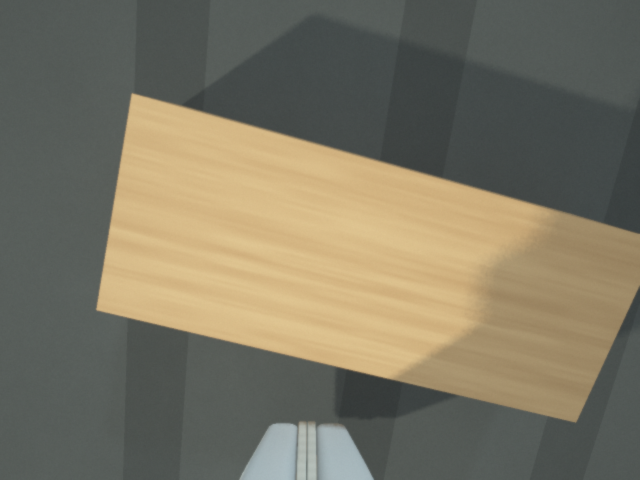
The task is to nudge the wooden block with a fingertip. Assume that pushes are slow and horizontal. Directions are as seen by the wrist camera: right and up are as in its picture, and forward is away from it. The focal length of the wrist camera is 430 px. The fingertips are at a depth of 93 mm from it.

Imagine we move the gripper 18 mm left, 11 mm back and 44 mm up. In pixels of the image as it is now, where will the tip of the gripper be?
(209, 254)

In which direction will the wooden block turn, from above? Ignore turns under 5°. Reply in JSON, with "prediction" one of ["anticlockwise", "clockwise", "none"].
{"prediction": "clockwise"}
